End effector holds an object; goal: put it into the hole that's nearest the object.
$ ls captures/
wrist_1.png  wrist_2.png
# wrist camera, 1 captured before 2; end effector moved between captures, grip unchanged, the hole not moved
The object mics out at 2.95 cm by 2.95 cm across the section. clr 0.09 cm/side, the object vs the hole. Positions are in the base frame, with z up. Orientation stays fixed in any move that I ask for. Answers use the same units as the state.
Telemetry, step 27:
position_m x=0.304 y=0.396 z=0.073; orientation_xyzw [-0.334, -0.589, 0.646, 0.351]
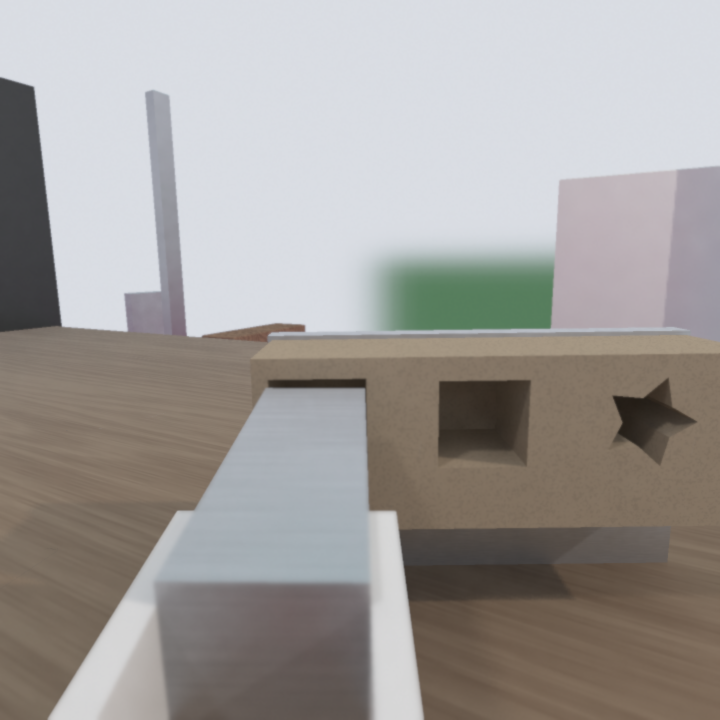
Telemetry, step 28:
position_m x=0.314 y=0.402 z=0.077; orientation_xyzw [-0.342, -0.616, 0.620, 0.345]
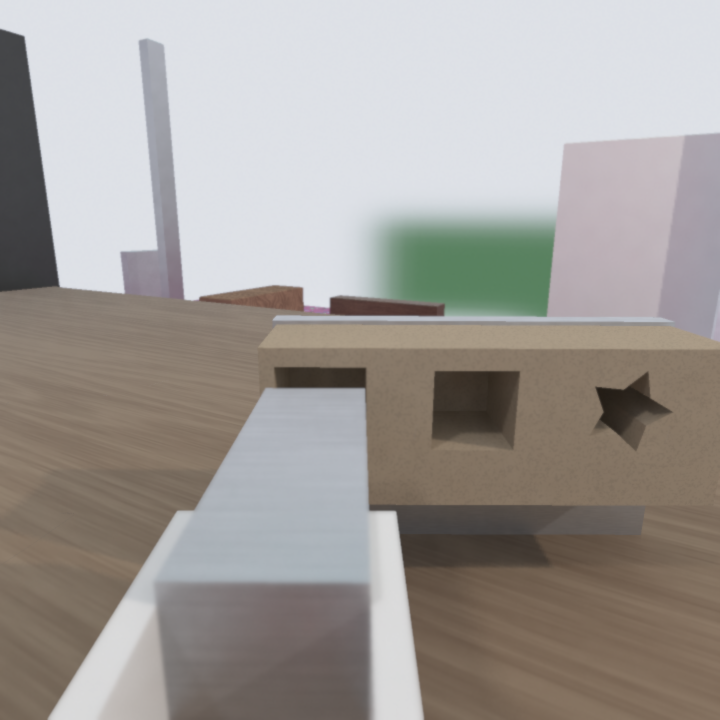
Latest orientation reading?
[-0.342, -0.616, 0.620, 0.345]

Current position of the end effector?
x=0.314 y=0.402 z=0.077
